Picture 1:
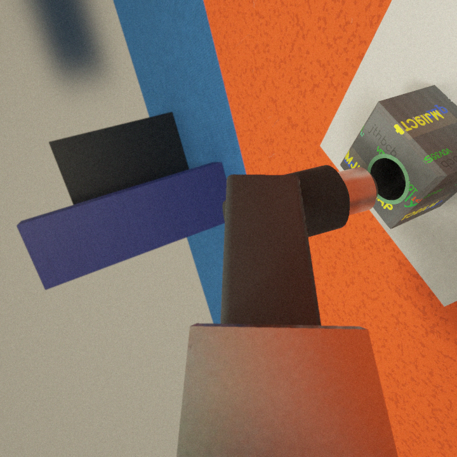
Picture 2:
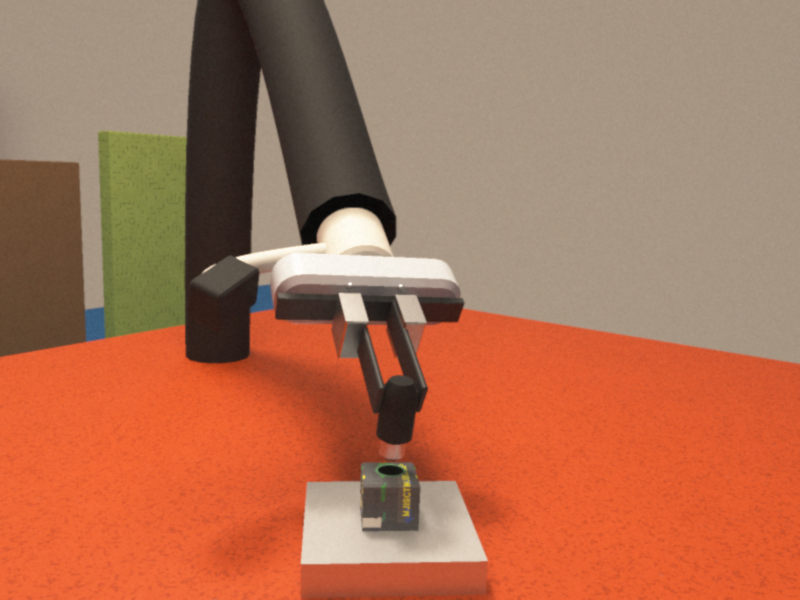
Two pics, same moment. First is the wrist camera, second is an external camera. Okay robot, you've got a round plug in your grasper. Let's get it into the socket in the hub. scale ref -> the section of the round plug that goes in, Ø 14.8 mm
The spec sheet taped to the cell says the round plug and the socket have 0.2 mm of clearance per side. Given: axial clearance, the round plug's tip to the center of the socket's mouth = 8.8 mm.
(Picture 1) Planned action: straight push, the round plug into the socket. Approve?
Not yet. Swing the round plug's back end 6° toward the bottom of the picture and 7° to the near side, pivoting on its tip. Then slide it straight in.
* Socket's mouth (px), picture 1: (387, 179)
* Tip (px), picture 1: (367, 187)
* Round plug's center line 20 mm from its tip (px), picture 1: (314, 201)
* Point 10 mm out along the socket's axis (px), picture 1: (364, 188)
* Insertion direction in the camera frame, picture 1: [0.88, -0.33, 0.33]
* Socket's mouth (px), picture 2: (390, 470)
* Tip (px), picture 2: (391, 456)
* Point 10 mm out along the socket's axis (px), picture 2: (391, 454)
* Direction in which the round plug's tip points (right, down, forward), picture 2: [-0.12, 0.94, 0.31]
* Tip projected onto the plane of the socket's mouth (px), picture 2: (390, 470)
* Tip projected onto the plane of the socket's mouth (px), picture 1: (387, 179)
